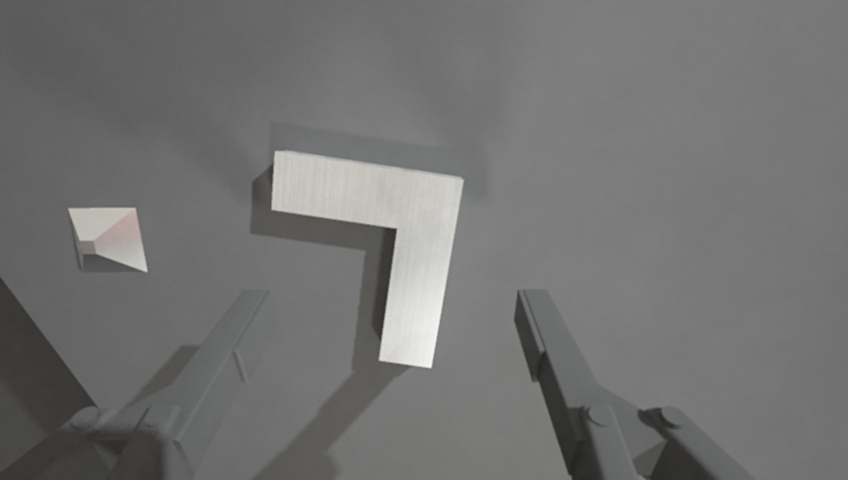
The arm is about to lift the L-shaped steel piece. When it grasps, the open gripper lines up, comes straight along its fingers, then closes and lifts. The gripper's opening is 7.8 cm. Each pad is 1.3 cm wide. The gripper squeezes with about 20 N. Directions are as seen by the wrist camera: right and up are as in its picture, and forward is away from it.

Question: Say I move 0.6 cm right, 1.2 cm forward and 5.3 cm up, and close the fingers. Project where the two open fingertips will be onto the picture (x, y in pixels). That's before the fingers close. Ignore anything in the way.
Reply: (304, 152) and (523, 151)

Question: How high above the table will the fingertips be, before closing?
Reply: 1.9 cm

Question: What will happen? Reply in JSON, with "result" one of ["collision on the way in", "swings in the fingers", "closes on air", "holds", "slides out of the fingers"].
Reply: {"result": "closes on air"}

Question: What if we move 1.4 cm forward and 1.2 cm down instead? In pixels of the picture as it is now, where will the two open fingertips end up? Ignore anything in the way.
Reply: (291, 330) and (506, 330)

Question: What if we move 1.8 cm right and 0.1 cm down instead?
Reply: (330, 308) and (569, 308)

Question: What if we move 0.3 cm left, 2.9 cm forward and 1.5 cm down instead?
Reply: (295, 330) and (490, 330)

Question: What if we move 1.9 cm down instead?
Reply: (276, 363) and (515, 362)

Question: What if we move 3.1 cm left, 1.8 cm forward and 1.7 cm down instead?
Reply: (213, 341) and (421, 341)

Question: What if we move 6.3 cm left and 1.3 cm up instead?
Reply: (82, 265) and (320, 264)
